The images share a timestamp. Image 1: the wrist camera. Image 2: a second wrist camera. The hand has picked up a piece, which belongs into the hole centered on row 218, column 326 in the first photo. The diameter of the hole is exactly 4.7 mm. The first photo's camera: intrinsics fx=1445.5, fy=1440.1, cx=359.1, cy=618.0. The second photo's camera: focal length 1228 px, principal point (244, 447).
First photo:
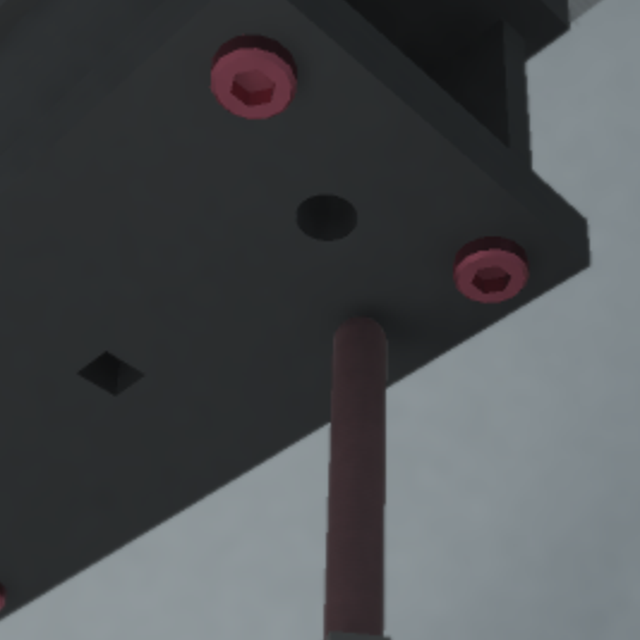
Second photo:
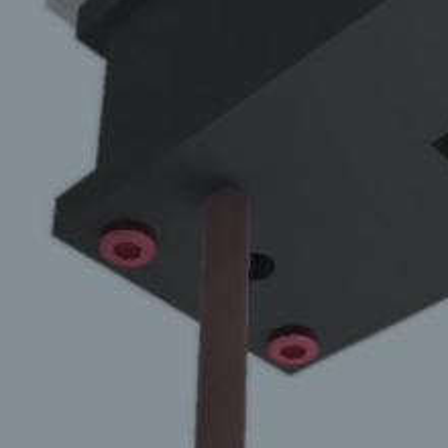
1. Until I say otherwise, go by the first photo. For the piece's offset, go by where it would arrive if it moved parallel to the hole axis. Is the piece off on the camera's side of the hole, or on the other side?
the other side
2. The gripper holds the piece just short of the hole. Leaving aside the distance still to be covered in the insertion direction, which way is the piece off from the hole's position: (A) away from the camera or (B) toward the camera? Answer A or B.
A
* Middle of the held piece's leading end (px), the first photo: (360, 323)
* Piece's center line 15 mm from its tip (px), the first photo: (357, 474)
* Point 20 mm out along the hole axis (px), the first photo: (318, 431)
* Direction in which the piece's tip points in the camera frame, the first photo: [0.02, -0.87, 0.50]
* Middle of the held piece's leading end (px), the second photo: (227, 194)
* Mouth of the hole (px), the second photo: (253, 266)
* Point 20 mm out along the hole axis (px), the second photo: (250, 434)
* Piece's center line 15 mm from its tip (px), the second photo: (223, 322)
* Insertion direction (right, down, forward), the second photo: [0.02, -0.87, 0.49]
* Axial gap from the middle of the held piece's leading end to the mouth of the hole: 0.2 mm
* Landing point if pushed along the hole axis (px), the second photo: (227, 193)
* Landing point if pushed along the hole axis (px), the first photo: (360, 322)
